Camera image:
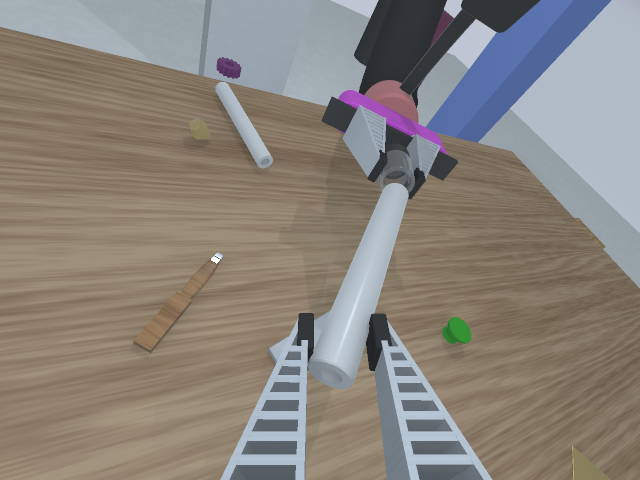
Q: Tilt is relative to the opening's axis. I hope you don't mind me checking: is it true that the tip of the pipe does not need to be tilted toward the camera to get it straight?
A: No
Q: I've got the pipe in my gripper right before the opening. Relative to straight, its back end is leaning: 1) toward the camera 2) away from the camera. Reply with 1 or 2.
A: 1
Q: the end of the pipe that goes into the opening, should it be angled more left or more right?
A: left
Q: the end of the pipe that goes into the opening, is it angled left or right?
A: right
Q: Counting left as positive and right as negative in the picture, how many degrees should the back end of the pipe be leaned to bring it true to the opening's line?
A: -13.1°
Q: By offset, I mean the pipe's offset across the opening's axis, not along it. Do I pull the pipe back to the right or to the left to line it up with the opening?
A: right
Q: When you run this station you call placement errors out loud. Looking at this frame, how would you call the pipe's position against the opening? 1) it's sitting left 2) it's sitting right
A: 1
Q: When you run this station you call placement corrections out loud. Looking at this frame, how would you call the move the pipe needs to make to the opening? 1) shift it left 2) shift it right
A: 2
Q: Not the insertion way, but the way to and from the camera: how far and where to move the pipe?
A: 1.9 mm closer to the camera
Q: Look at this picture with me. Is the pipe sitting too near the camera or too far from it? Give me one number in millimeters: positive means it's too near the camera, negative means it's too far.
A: -1.9 mm
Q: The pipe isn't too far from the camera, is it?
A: Yes, it is.
